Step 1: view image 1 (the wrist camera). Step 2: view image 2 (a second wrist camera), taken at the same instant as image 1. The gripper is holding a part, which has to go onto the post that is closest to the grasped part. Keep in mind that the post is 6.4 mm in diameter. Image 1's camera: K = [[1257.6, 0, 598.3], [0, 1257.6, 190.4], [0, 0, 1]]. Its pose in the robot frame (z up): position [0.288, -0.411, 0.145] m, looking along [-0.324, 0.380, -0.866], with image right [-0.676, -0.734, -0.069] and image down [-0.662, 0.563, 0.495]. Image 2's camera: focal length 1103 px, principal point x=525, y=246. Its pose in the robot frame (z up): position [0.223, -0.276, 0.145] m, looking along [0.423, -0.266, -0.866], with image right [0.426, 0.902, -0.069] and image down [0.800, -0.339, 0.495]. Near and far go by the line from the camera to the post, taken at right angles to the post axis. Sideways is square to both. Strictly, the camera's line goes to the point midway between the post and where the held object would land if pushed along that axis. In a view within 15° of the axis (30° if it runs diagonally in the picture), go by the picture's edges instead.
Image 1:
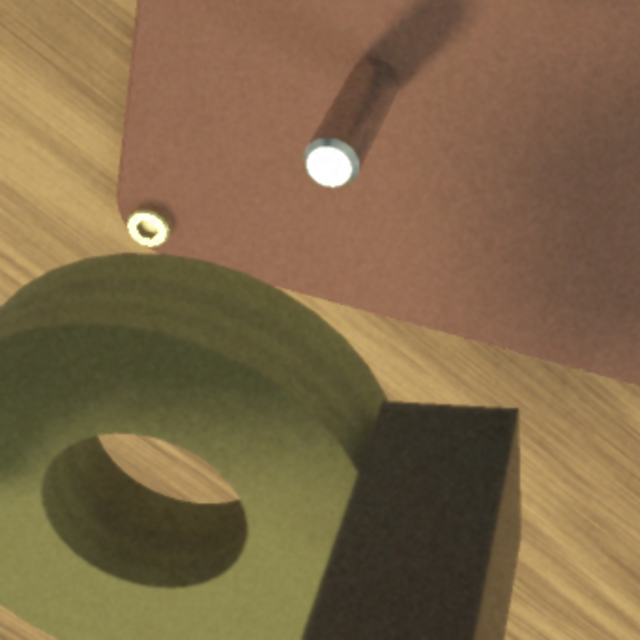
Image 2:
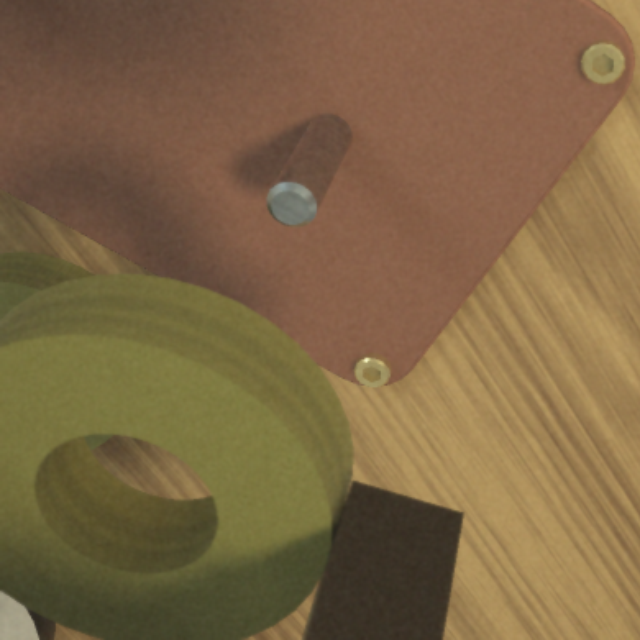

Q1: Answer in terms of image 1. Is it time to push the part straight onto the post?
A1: Yes. It's lined up and straight, so guide it straight on.
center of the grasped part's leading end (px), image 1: x=188, y=432
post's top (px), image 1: x=329, y=166
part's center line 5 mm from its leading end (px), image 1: x=165, y=475
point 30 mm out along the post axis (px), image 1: x=244, y=326
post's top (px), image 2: x=290, y=207
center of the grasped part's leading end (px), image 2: x=165, y=435
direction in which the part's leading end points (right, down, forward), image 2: [0.07, -0.49, 0.87]
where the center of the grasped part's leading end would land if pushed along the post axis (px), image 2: x=290, y=207
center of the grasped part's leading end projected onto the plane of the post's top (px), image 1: x=329, y=167
